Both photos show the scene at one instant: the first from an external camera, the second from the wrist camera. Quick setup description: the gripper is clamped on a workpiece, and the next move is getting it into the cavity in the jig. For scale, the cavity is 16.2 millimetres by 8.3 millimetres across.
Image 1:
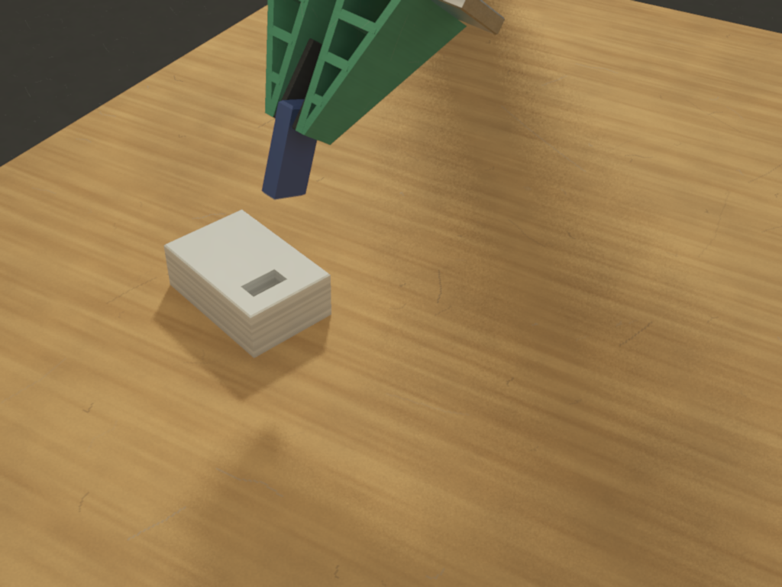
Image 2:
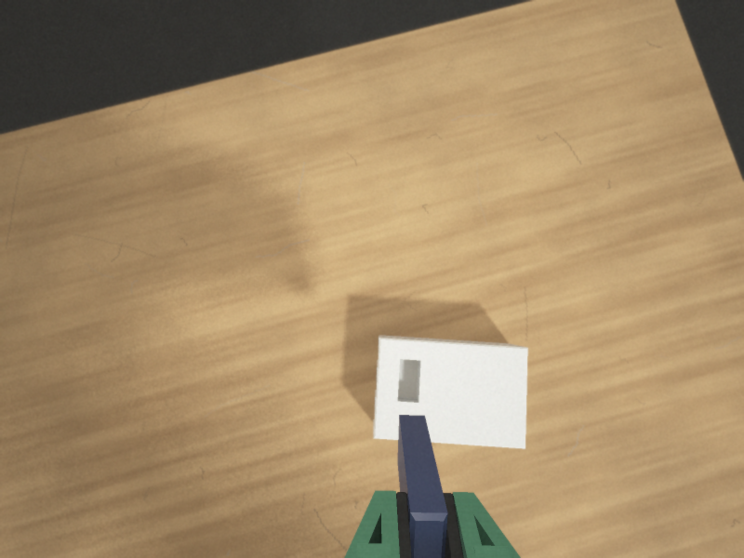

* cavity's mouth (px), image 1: (264, 282)
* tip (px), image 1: (283, 194)
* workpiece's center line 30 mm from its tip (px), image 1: (299, 116)
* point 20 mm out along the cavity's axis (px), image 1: (260, 241)
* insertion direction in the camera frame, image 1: [-0.03, 0.77, 0.64]
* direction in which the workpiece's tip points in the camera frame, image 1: [-0.24, 0.87, 0.44]
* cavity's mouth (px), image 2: (409, 380)
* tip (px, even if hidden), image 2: (410, 437)
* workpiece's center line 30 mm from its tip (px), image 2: (424, 527)
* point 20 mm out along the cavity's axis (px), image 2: (415, 391)
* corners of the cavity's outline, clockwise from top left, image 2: (399, 359), (420, 360), (418, 402), (397, 401)
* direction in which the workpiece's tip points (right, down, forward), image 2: [0.01, -0.21, 0.98]
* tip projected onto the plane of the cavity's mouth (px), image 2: (401, 405)
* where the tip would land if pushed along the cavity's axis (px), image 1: (288, 275)

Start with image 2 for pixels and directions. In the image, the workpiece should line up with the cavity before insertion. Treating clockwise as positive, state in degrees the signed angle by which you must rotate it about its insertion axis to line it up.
+3°

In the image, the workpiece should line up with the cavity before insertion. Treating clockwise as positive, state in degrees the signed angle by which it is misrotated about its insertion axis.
-3°

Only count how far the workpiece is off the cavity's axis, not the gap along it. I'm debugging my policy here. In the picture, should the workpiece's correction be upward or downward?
Upward

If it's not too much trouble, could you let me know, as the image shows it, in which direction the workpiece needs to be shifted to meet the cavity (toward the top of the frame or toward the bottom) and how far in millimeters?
Toward the top of the frame, 9 mm

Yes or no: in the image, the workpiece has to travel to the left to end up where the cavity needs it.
No

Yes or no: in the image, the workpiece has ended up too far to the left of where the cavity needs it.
Yes

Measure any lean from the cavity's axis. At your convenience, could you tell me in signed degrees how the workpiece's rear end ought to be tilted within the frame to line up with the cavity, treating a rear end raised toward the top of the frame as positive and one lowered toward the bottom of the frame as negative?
+18°

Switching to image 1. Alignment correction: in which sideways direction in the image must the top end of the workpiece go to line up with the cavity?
Left

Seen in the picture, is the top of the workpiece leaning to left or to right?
right
